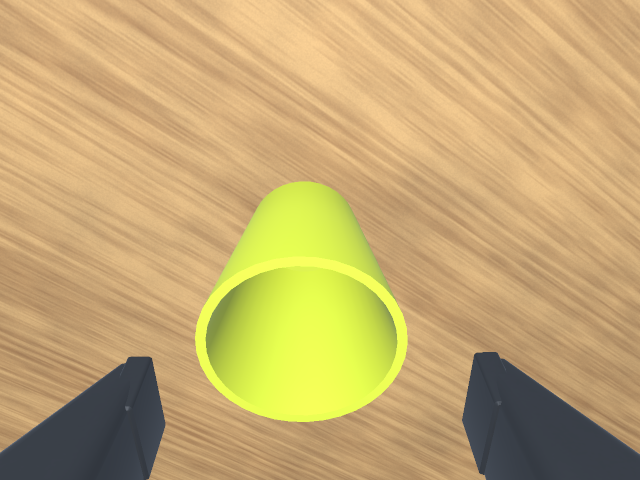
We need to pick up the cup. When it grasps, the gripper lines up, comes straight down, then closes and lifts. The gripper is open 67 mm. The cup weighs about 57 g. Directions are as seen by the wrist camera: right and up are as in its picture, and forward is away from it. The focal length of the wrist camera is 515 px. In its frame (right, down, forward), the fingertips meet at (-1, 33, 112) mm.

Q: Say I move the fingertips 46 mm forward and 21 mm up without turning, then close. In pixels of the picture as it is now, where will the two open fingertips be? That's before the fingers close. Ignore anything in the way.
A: (206, 280) and (425, 277)

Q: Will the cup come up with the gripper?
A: No.

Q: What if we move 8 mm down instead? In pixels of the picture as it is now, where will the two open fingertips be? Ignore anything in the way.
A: (159, 427) and (467, 422)

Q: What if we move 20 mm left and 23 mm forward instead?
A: (110, 366) and (366, 362)

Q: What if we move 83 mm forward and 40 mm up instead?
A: (227, 222) and (404, 220)
